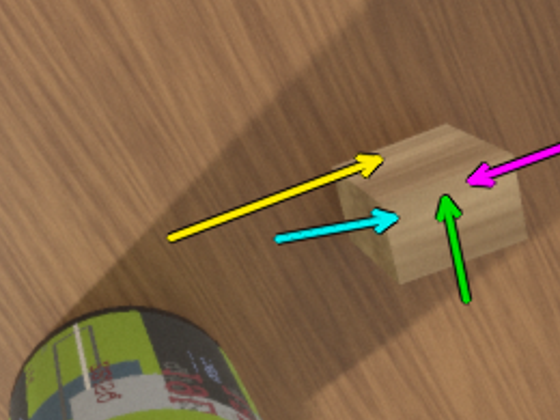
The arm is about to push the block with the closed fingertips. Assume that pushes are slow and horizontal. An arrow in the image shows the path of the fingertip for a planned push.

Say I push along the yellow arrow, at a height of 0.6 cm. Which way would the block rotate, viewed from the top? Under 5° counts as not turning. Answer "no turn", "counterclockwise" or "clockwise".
clockwise

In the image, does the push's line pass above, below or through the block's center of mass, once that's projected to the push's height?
Above it

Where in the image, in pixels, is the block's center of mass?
(424, 201)

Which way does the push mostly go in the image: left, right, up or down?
right

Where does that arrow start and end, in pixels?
From (170, 238) to (378, 159)
